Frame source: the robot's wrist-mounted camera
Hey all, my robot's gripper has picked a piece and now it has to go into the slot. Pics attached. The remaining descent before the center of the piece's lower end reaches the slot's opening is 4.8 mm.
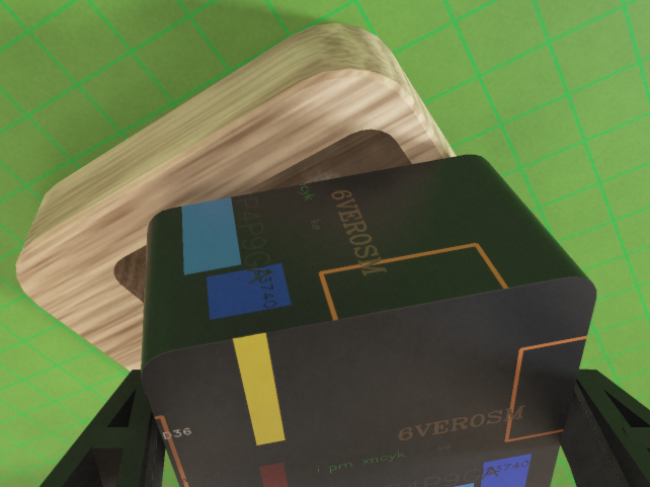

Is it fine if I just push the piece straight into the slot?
No. Swing the piece's rear end 7 degrees left and 3 degrees away from the camera, pivoting on its leading end. Turn it 27 degrees counterclockwise, as seen from its rear end. Move the piece 2.1 mm left and 2.1 mm away from the camera. Then push it straight in.

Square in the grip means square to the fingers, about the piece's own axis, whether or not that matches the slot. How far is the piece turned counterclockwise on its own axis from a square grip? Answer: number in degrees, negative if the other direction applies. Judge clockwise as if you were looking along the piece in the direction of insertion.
8

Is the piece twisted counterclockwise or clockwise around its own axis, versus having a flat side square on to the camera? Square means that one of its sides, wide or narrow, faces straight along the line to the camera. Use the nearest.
clockwise

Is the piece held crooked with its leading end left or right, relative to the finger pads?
left
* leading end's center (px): [329, 305]
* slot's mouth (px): [316, 293]
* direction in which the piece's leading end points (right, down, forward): [-0.11, -0.51, 0.85]
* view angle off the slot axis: 50 degrees
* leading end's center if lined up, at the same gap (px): [318, 314]
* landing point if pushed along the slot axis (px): [326, 284]
